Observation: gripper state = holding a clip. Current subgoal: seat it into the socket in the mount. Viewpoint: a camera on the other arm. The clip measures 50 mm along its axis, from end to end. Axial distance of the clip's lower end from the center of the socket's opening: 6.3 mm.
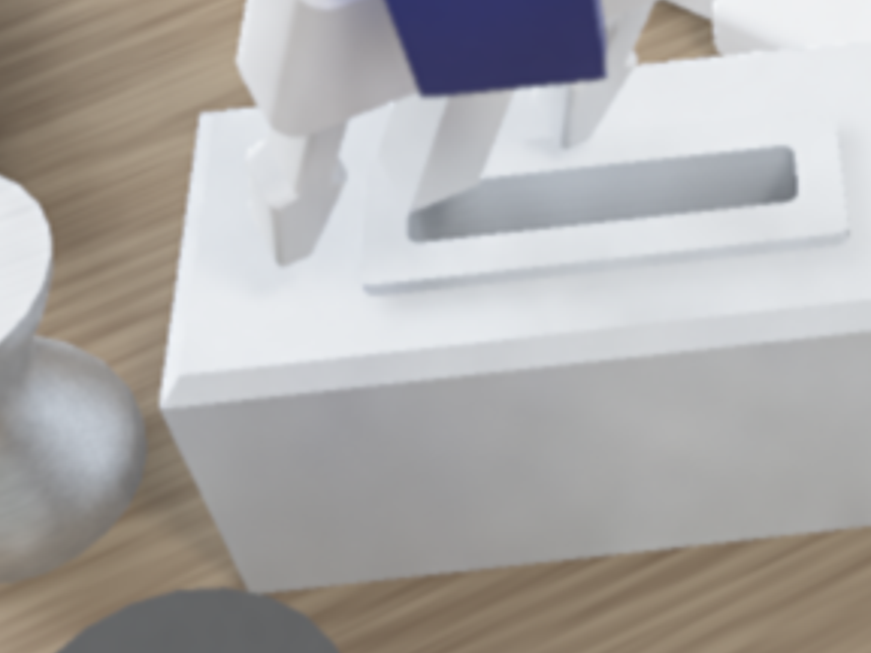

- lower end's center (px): (427, 172)
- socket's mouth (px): (602, 193)
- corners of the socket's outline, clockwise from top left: (409, 185), (794, 143), (800, 201), (406, 244)
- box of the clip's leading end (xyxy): [248, 83, 594, 269]
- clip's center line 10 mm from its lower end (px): (444, 121)
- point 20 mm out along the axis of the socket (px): (571, 48)
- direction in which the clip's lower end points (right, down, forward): [-0.28, 0.52, 0.81]
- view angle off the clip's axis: 28°
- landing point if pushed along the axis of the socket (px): (440, 215)

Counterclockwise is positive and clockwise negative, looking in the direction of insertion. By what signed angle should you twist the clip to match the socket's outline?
-29°

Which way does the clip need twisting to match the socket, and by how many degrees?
Clockwise, 29°

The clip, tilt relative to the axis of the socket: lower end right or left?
left

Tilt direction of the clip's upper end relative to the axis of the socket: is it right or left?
right

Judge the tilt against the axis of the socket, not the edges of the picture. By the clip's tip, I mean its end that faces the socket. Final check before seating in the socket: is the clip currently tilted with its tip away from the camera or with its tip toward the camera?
It is tilted with its tip 17° away from the camera.

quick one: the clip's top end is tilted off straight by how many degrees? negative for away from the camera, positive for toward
+17°
